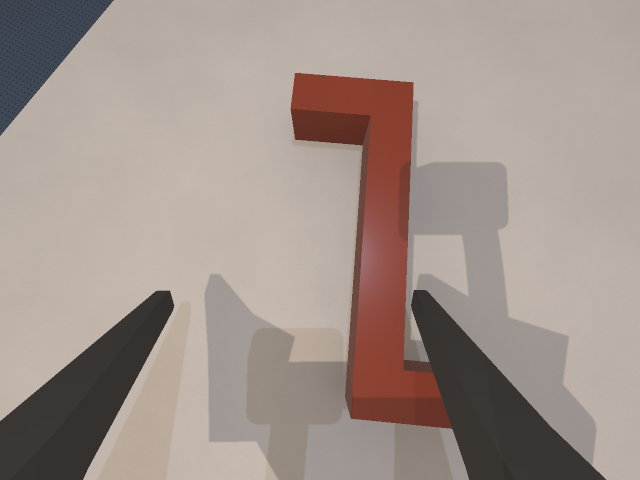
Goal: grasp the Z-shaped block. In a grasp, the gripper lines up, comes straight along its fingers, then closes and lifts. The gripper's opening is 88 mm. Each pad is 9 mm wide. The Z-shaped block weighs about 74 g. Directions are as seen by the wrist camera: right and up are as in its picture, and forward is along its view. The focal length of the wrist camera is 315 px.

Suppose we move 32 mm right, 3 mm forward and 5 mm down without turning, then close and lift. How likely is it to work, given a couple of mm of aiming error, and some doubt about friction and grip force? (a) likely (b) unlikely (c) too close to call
a
